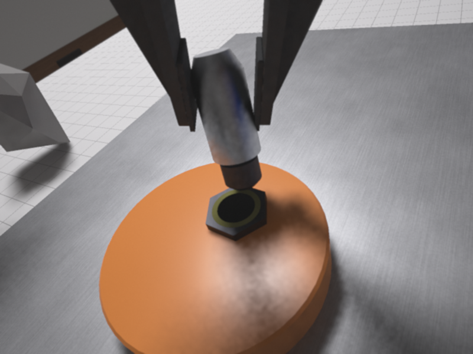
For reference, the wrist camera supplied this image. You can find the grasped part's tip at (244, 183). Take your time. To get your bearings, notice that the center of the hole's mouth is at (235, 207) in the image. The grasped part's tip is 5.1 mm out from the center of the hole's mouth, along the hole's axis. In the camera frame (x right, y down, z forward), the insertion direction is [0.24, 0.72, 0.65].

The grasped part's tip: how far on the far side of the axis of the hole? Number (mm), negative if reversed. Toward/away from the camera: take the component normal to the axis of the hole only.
6.2

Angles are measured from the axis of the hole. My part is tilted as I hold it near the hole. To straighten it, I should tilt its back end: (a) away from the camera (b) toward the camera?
b

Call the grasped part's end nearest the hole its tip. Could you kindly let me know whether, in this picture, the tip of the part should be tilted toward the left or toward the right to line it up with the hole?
The tip should be tilted toward the right.
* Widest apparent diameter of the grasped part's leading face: 26 px
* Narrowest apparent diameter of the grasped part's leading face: 13 px
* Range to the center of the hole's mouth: 12.8 cm
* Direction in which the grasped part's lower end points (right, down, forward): [0.23, 0.86, 0.46]
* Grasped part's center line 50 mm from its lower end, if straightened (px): (208, 69)
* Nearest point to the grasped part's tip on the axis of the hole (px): (232, 198)
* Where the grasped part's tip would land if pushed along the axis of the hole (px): (247, 191)
